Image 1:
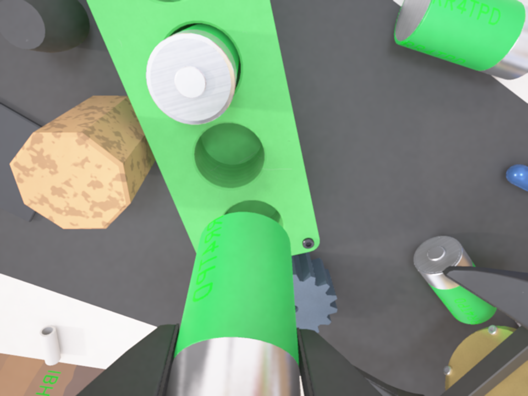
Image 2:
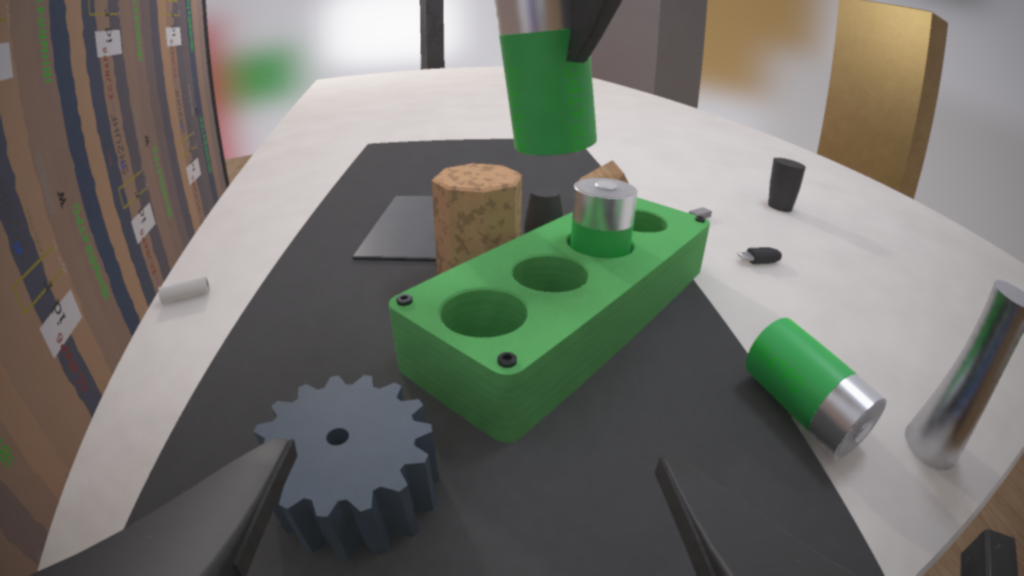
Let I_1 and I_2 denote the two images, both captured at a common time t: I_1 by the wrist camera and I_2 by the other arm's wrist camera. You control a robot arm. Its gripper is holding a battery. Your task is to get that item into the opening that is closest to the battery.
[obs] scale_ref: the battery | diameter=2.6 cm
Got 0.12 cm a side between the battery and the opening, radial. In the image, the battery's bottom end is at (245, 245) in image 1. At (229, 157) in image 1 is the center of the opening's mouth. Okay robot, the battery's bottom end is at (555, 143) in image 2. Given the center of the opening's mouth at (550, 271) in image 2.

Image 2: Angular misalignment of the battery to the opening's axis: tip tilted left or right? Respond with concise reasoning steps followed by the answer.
Tip at (555, 143)
30 mm back along its center line: (545, 49)
If it were straight, that would be at (559, 48)
The difference has a component of 14.2 px left
At about 3.38 px/mm, that's 14.2 / 3.38 = 4.2 mm
Its tail end leans asin(4.2 / 30) = 8° that way, so its tip points right
=> right

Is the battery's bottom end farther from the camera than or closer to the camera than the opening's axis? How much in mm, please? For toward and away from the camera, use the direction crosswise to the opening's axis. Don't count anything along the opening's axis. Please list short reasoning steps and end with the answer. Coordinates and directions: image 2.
Image 2: tip at (555, 143), opening at (550, 271)
Image 1: tip at (245, 245), opening at (229, 157)
Let g be the gap along the axis, d the offset away from image 2's camera, and s the offset to the right in image 2
s ≈ -0.4 mm
In image 2 it looks 40.4 mm out along the axis: 0.88 g + 0.48 d = 40.4
In image 1 it looks 7.3 mm across the axis (right is positive): -0.85 d + 0.52 s = 7.3
Solving: g = 50.7 mm, d = -8.8 mm
=> 8.8 mm closer

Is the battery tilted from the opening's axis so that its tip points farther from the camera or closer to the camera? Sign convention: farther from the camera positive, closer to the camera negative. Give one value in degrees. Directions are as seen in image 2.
3
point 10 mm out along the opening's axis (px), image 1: (228, 168)
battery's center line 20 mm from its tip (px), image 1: (240, 305)
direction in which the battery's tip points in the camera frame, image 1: [0.01, -0.61, 0.79]
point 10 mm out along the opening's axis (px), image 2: (551, 247)
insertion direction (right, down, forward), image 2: [-0.01, 0.86, 0.51]
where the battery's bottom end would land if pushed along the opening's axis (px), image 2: (548, 283)
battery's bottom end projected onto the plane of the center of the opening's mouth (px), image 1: (246, 171)

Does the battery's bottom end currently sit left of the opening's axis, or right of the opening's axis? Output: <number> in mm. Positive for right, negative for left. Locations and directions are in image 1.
7.0

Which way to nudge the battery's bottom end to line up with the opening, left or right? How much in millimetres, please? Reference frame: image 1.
7.0 mm left
